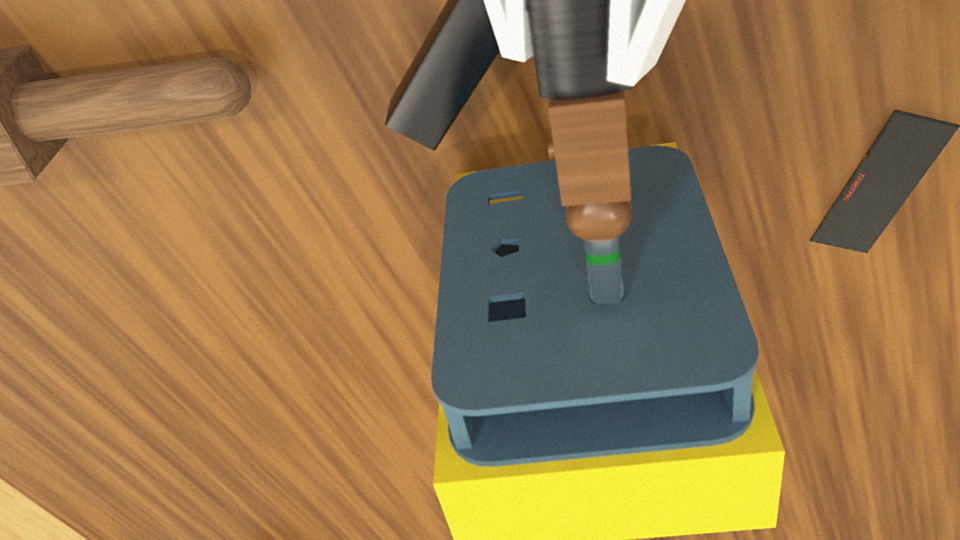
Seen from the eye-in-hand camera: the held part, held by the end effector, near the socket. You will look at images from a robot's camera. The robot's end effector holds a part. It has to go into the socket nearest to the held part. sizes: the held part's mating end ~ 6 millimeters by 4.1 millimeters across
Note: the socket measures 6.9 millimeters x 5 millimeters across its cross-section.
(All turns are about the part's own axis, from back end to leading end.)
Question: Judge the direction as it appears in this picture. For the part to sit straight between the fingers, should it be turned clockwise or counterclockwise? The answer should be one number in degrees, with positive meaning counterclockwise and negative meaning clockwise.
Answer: -26
